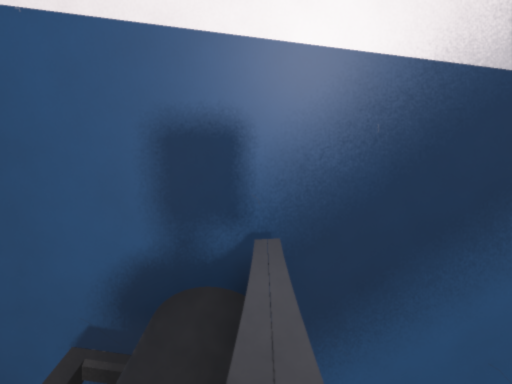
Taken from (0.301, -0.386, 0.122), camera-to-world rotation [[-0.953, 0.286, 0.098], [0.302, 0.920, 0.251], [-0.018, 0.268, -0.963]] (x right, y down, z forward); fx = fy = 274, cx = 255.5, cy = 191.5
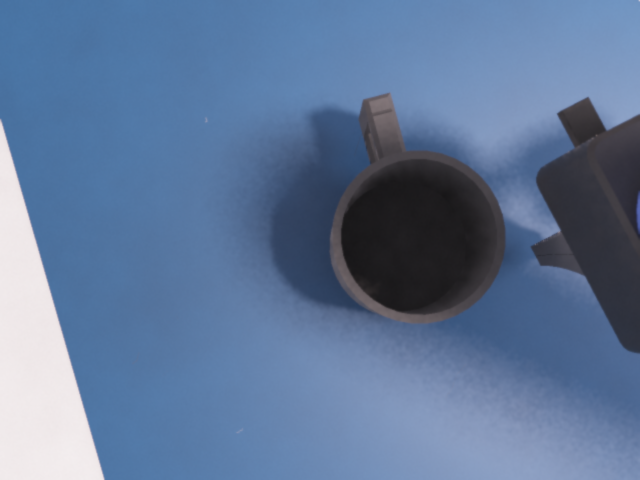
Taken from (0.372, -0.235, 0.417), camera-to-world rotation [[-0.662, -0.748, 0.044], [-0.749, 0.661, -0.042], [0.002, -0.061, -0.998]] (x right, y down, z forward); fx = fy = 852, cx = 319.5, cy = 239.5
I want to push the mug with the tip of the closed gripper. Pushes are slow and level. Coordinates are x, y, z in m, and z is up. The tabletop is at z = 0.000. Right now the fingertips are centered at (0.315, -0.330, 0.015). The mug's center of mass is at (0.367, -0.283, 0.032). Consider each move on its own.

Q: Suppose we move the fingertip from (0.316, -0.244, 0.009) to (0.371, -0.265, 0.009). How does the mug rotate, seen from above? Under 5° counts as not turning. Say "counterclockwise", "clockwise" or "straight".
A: clockwise

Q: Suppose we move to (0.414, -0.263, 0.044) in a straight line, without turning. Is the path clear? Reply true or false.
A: false

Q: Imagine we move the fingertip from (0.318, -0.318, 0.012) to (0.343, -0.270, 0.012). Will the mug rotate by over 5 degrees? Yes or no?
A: Yes

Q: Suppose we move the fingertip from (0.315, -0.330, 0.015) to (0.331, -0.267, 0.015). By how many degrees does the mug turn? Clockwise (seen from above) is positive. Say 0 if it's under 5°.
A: 29

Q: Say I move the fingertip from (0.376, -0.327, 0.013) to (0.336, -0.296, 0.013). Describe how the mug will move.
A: It slides, and turns clockwise by about 50° (seen from above).

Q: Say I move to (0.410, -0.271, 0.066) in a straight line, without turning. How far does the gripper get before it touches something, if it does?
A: About 0.025 m

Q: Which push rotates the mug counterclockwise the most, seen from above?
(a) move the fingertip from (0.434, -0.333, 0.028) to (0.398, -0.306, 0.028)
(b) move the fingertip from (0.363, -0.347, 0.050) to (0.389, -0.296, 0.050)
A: (b)

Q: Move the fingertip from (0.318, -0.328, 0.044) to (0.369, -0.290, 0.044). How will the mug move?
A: It slides, and turns counterclockwise by about 15° (seen from above).

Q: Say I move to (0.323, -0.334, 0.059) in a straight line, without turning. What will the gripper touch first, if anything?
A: Nothing

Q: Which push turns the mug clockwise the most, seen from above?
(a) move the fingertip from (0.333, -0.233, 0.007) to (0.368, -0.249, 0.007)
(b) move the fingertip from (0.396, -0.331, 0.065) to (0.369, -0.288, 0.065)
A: (a)

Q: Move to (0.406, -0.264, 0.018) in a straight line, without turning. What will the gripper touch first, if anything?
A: The mug
